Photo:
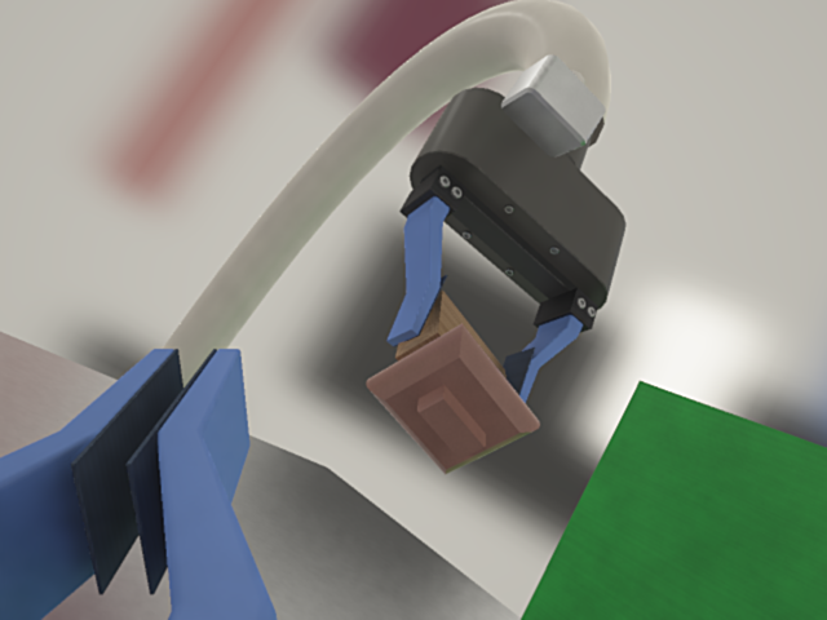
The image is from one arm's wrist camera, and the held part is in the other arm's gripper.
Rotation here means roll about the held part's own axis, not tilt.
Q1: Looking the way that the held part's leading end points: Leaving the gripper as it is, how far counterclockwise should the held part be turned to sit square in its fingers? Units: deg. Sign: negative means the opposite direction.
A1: -11
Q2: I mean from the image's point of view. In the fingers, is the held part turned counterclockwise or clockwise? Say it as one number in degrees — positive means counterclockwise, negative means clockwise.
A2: -11
